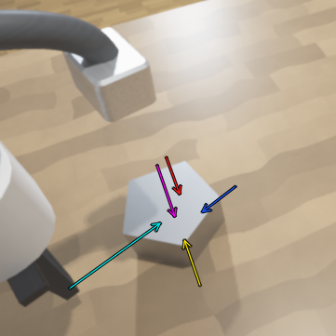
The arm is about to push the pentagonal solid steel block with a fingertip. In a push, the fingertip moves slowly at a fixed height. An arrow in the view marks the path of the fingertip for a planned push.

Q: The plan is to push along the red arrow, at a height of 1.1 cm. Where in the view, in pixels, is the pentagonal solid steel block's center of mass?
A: (173, 214)

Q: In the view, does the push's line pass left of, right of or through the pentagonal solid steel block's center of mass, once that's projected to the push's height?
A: Right of it

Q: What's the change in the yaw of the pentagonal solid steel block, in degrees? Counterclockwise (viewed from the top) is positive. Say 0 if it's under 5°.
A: -10
